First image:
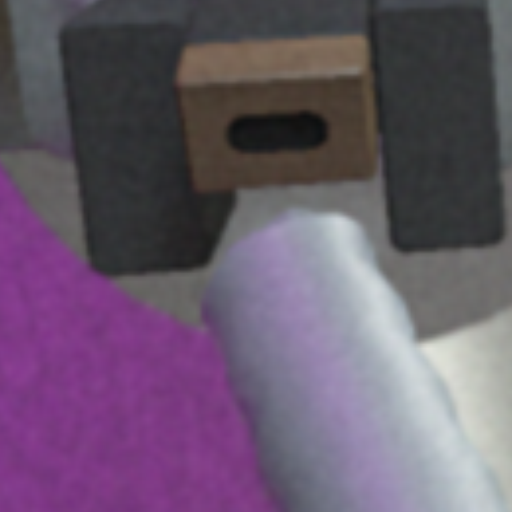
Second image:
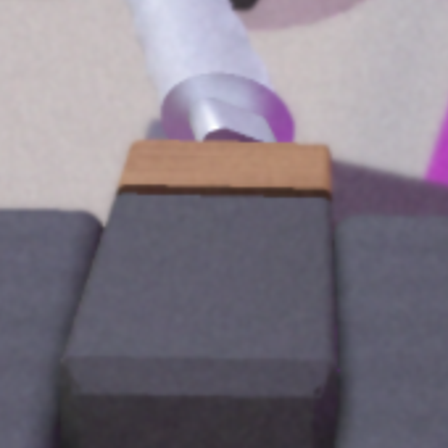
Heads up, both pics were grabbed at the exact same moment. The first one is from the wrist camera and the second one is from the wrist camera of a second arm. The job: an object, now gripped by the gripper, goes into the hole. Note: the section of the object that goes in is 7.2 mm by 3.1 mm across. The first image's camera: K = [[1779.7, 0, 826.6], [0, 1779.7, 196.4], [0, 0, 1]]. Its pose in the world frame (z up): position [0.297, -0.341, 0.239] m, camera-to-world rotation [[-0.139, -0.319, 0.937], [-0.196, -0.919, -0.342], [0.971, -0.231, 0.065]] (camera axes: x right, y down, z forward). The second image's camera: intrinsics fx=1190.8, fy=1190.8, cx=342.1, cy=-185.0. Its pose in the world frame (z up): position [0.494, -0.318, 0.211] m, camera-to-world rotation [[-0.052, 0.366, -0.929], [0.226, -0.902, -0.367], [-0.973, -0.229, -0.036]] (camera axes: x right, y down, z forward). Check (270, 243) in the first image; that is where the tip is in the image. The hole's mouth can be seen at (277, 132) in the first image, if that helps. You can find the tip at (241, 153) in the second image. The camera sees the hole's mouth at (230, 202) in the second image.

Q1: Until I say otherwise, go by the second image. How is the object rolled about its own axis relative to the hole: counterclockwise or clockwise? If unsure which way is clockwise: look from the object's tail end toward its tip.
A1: Counterclockwise
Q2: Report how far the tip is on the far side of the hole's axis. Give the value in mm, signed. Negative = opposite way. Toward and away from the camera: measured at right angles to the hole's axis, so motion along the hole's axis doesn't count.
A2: 2.6
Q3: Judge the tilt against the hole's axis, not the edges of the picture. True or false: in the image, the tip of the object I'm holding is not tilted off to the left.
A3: True
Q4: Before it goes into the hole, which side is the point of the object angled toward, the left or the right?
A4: It's angled toward the right.
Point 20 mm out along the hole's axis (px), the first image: (259, 269)
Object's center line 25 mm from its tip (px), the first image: (358, 442)
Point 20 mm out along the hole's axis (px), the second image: (246, 79)
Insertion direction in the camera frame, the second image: [0.02, 0.20, -0.98]
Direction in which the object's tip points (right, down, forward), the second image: [0.28, 0.20, -0.94]
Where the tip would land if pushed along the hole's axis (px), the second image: (231, 237)
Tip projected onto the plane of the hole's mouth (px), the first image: (280, 164)
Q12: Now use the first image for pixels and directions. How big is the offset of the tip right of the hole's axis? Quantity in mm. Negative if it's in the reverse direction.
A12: 0.5
